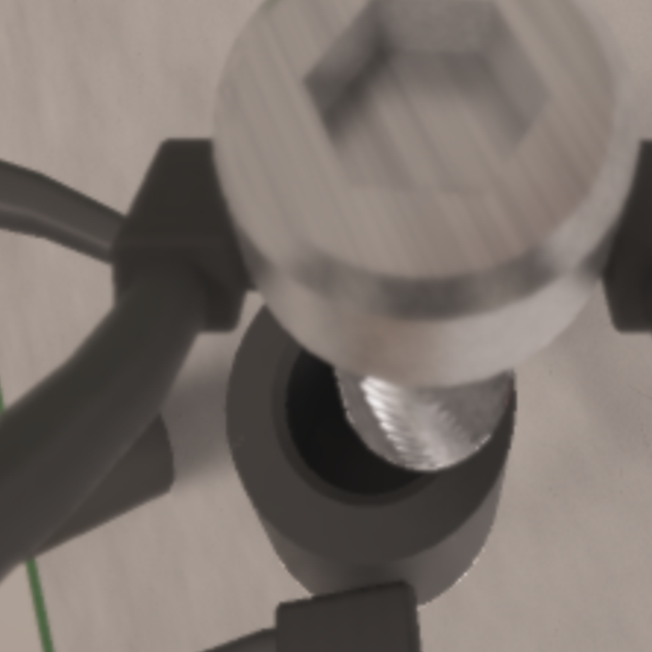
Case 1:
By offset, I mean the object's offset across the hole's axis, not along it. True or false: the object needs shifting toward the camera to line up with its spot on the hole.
False
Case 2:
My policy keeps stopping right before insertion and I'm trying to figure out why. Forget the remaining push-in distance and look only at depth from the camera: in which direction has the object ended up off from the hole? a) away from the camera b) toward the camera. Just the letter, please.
b
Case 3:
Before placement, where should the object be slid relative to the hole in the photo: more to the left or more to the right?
It should be slid more to the left.
